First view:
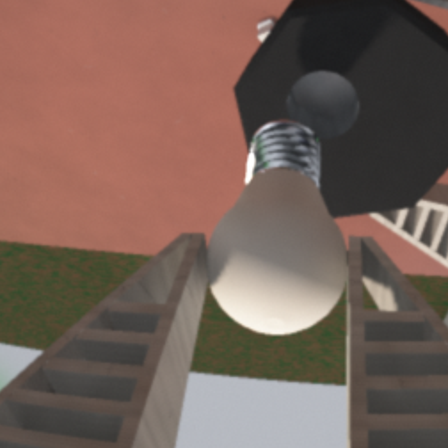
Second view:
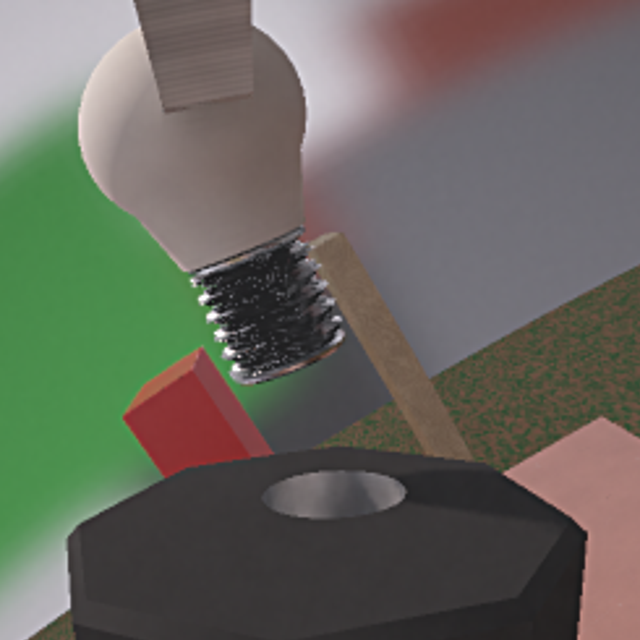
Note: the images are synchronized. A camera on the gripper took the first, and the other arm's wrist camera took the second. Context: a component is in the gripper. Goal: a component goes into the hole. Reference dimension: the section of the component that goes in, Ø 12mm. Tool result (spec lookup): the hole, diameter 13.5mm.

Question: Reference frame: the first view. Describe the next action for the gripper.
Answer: Swing the component's rear end 5 degrees left and 19 degrees towards the camera, pivoting on its leading end. Move the component 5.3 mm right and 4.0 mm towards the camera. Then slide it straight in.
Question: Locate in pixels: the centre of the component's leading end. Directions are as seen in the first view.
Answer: (285, 144)
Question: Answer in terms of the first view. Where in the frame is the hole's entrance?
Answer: (322, 105)
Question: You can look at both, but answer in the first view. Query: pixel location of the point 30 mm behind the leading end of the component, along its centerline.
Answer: (275, 291)
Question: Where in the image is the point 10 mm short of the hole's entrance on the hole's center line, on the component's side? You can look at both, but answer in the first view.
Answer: (320, 124)
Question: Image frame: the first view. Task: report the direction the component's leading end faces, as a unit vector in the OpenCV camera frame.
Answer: [-0.02, -0.75, 0.66]
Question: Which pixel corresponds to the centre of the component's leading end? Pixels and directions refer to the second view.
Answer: (290, 359)
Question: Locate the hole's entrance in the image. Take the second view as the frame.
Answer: (334, 492)
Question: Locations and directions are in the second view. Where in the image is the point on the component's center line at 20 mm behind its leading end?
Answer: (212, 168)
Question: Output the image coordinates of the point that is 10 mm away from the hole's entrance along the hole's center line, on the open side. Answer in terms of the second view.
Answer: (330, 389)
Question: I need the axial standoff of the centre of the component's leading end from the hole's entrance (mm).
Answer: 11.9 mm
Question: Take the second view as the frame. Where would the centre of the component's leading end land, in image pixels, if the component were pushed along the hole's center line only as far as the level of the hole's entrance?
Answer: (296, 476)
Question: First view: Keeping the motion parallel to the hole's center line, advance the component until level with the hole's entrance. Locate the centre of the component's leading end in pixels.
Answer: (291, 120)
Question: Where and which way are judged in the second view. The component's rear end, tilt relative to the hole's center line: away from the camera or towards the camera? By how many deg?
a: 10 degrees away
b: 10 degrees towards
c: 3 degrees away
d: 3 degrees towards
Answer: d
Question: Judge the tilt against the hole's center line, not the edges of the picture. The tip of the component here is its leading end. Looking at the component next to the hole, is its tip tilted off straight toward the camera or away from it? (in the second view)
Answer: Its tip is tilted off away from the camera.
